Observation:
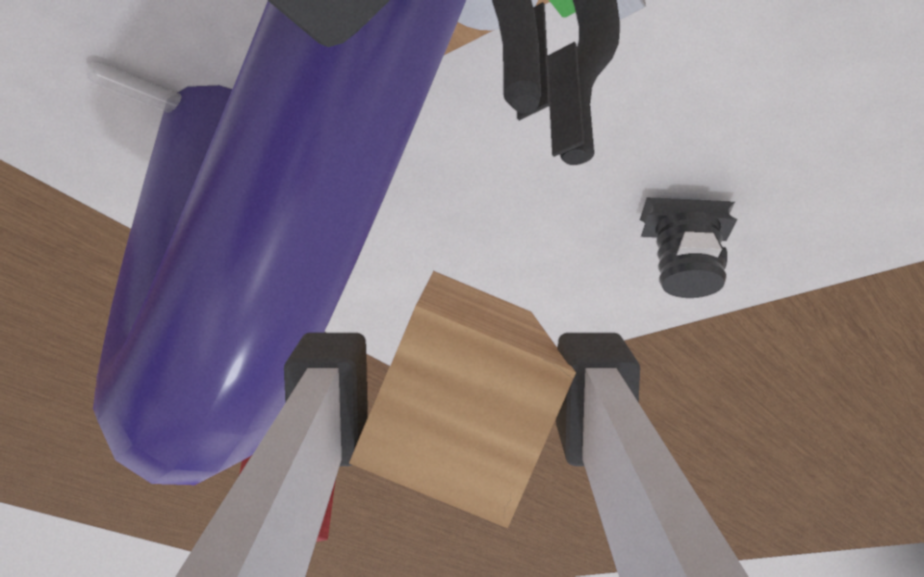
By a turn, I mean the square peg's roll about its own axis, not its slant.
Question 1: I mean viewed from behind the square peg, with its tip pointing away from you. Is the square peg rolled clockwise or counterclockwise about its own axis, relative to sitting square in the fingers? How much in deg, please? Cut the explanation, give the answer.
clockwise, 23°
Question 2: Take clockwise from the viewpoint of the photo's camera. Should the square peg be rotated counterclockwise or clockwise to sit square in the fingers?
counterclockwise
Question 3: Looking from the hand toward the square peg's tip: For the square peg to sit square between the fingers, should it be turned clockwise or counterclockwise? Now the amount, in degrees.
counterclockwise, 23°
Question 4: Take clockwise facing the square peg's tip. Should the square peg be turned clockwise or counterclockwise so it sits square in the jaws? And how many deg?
clockwise, 23°
